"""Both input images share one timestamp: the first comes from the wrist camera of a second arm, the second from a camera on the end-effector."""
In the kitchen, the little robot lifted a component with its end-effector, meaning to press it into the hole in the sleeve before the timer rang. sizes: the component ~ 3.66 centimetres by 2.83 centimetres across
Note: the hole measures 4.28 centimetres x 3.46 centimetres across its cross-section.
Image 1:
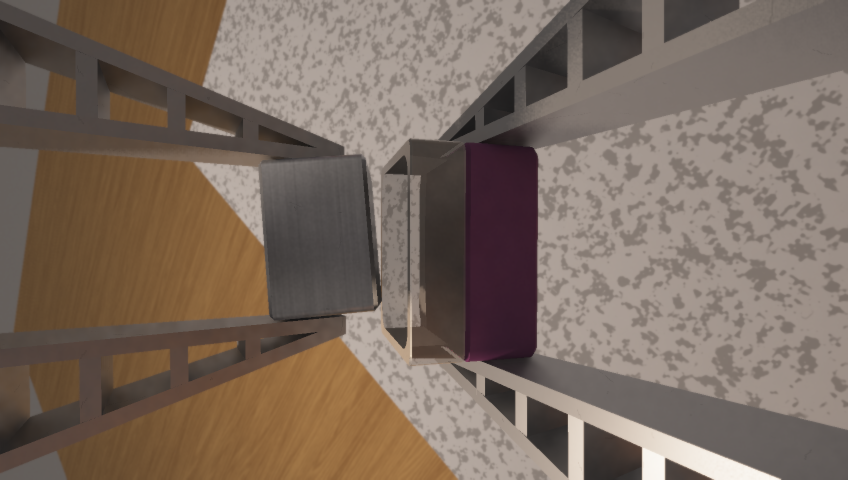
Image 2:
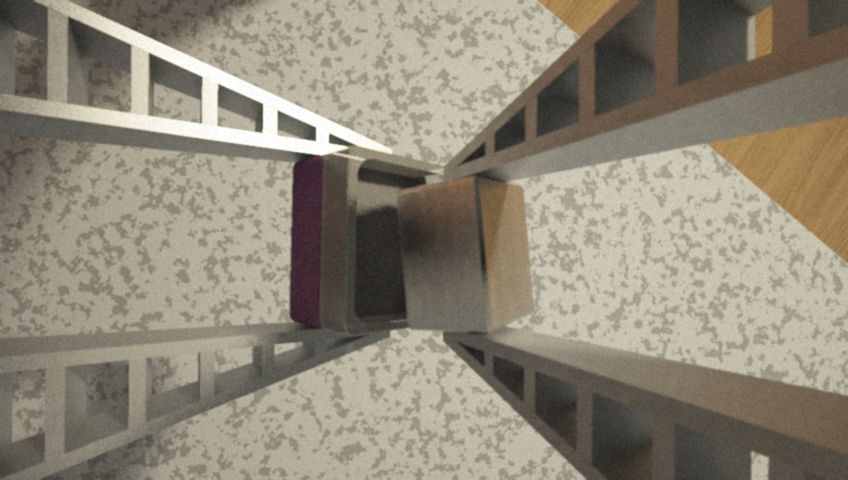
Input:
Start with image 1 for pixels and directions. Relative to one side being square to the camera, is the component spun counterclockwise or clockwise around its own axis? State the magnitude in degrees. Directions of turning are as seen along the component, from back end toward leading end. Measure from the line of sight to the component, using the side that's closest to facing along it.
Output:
6° counterclockwise
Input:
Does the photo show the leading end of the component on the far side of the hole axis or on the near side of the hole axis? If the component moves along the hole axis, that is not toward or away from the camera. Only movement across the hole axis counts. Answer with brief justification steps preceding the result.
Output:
Image 1: leading end at (374, 236), hole at (392, 251)
Image 2: leading end at (430, 257), hole at (407, 243)
Let g be the gap along the axis, d the offset away from image 1's camera, and s the offset downward in image 1
s ≈ -3.8 mm
In image 1 it looks 4.7 mm out along the axis: 0.98 g + 0.18 d = 4.7
In image 2 it looks 6.7 mm out along the axis: 0.67 g + 0.74 d + 0.04 s = 6.7
Solving: g = 3.7 mm, d = 5.9 mm
Answer: far side
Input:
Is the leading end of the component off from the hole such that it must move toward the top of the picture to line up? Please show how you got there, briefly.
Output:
Leading end at (374, 236), hole at (392, 251)
Gap along the axis ≈ 3.8 mm
Pushed straight in, it lands at (388, 236)
Its miss has a component of 15.0 px toward the top of the picture
Scale that way ≈ 3.91 px/mm
Offset = 15.0 / 3.91 = 3.8 mm
Answer: no
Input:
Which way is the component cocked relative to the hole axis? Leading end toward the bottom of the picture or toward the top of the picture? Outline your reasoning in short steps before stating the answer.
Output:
Leading end at (374, 236)
20 mm back along its center line: (295, 243)
If it were straight, that would be at (293, 235)
The difference has a component of 7.0 px toward the bottom of the picture
At about 3.98 px/mm, that's 7.0 / 3.98 = 1.8 mm
Its back end leans asin(1.8 / 20) = 5° that way, so its leading end points toward the top of the picture
Answer: up
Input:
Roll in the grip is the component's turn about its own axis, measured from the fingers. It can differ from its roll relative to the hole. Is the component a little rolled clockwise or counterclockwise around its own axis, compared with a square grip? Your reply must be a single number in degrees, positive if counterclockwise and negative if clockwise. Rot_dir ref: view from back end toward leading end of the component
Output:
3
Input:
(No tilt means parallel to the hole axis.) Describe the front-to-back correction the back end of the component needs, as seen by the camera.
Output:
Leaning toward the camera
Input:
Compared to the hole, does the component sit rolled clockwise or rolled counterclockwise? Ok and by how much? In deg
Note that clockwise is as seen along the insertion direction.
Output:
4° counterclockwise
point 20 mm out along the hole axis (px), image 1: (309, 251)
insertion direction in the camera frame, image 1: [0.96, 0.00, 0.27]
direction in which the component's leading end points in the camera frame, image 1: [0.99, -0.09, 0.09]
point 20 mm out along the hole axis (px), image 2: (461, 242)
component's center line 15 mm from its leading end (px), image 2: (477, 253)
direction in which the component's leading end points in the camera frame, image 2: [-0.83, 0.07, 0.55]
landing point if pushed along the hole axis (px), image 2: (421, 257)
